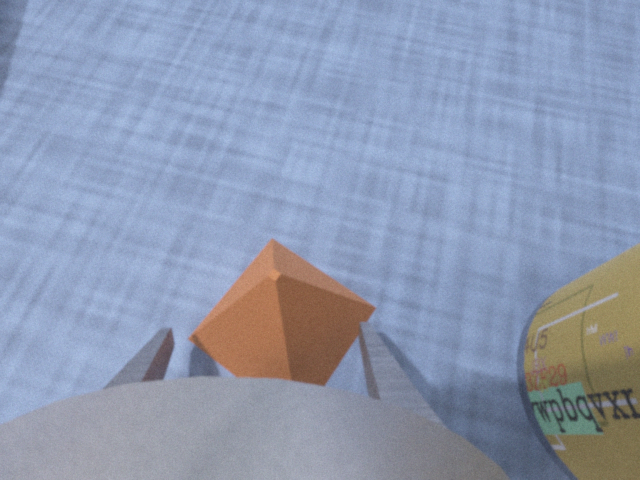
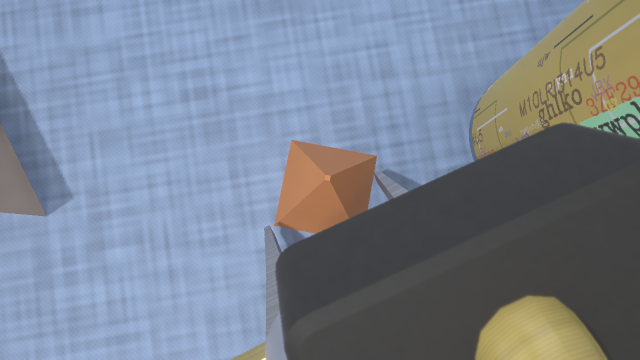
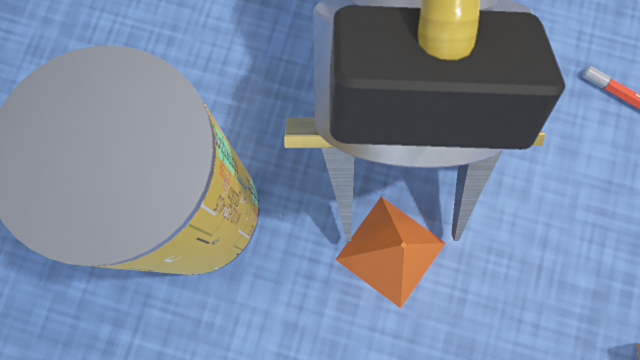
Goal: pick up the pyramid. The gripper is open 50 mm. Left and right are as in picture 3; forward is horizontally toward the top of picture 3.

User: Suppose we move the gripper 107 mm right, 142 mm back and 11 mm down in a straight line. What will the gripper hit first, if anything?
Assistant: The pyramid
